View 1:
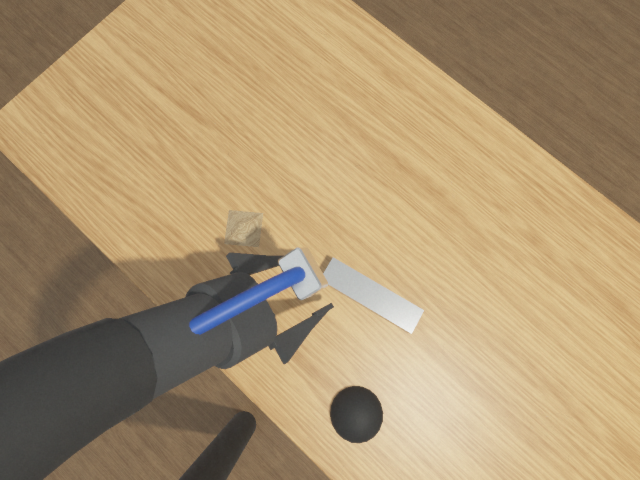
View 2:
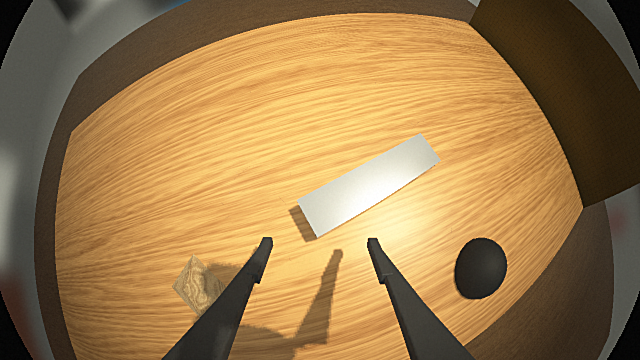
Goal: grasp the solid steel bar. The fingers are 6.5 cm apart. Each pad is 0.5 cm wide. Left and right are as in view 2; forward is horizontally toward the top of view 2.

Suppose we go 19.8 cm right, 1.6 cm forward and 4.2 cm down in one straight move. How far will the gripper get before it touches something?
All the way
